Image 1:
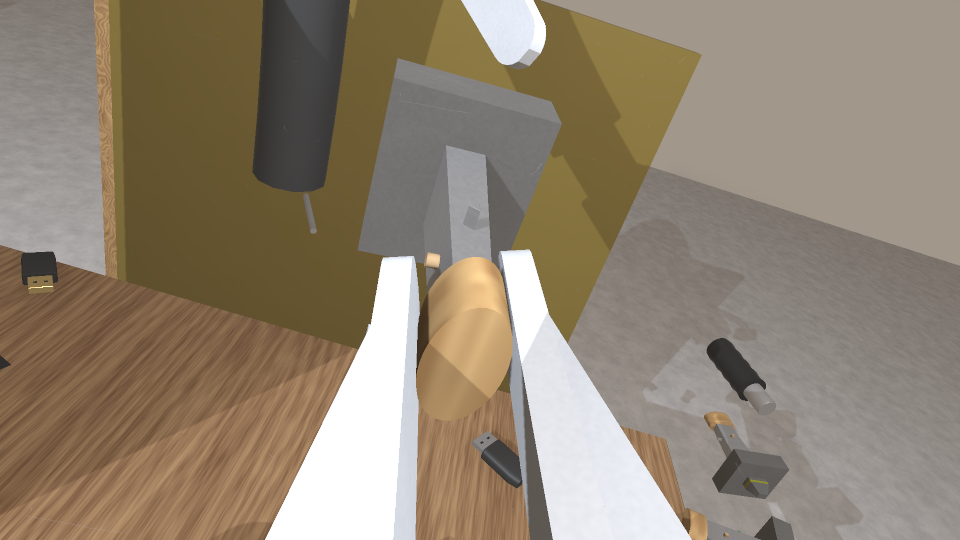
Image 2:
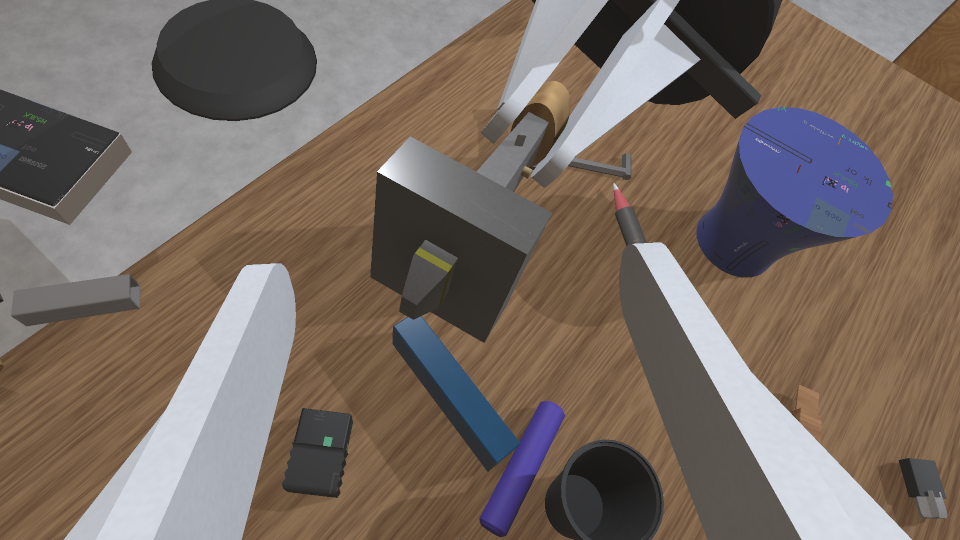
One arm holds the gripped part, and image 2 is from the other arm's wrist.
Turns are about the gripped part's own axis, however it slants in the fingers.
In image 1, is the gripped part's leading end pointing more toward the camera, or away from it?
Away
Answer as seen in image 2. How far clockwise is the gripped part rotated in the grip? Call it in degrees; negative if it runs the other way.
-18
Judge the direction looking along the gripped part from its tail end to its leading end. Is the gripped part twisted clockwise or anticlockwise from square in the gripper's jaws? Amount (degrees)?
Clockwise, 18°
